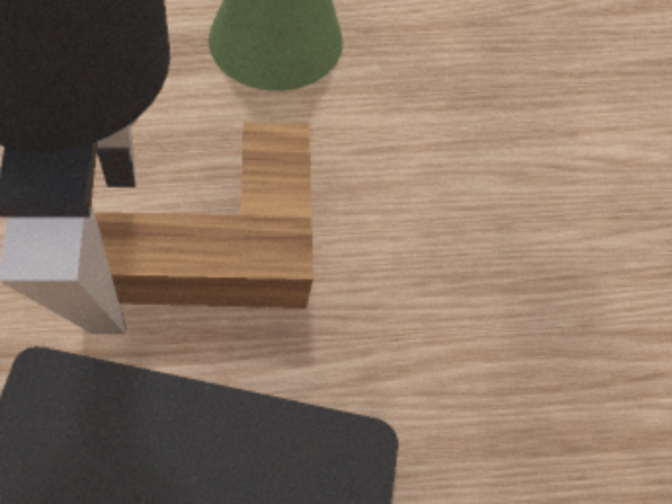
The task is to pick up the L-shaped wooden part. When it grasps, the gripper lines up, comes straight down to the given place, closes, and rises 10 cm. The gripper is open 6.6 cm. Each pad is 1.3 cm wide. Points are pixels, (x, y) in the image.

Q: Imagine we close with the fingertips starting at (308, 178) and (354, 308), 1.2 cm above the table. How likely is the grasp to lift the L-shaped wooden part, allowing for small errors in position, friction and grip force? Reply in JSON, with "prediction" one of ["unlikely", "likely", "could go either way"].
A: {"prediction": "unlikely"}
